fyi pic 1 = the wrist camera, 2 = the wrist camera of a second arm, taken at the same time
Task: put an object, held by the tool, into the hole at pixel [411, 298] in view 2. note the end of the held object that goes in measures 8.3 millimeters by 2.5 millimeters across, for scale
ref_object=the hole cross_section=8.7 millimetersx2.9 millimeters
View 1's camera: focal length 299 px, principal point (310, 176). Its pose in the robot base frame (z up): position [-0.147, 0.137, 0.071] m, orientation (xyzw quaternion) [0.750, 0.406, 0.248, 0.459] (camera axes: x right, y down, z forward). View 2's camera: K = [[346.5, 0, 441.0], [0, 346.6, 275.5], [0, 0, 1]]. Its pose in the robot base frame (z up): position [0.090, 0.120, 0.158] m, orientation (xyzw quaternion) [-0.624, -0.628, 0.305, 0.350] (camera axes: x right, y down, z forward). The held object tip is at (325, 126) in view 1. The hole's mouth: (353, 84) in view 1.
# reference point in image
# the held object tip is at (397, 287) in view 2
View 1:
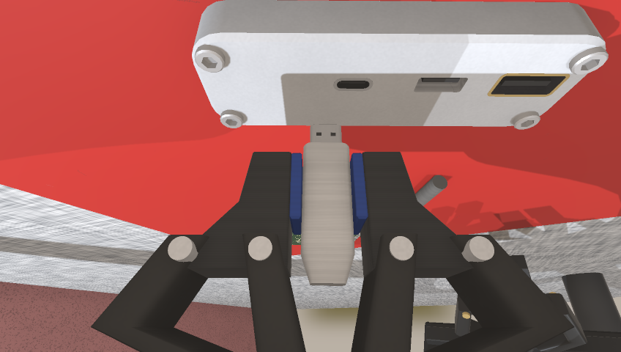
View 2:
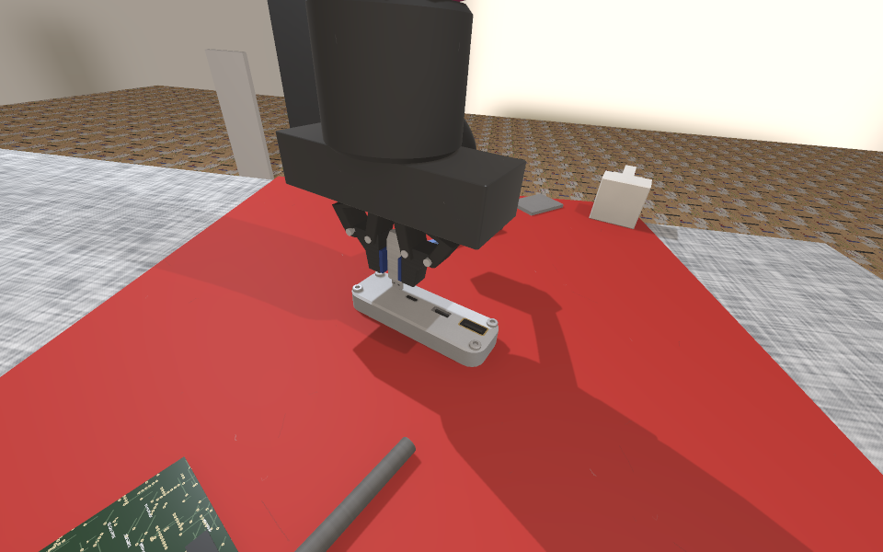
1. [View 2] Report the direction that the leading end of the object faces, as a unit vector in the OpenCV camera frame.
[-0.05, 0.82, 0.56]
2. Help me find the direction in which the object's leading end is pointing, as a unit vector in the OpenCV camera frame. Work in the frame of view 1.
[0.01, -0.89, 0.45]
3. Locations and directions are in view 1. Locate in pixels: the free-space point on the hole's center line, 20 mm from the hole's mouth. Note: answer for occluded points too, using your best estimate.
(358, 148)
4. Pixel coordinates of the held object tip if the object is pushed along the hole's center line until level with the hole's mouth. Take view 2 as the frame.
(397, 298)
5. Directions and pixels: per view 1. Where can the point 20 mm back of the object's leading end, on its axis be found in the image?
(326, 195)
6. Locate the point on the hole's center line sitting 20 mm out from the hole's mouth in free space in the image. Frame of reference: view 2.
(412, 273)
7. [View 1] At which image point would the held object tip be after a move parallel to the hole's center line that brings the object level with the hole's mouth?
(324, 99)
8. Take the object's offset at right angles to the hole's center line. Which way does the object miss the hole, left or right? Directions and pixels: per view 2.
left
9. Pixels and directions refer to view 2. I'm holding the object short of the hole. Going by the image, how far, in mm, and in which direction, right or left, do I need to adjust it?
9.2 mm, right
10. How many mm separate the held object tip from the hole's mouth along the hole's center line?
9.5 mm
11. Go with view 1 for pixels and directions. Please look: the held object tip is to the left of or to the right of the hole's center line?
Left
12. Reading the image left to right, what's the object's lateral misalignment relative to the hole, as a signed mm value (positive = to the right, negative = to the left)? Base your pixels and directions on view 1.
-7.9 mm
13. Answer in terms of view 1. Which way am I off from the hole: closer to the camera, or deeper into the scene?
Deeper into the scene.
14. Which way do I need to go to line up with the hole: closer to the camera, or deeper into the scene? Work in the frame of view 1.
Closer to the camera.
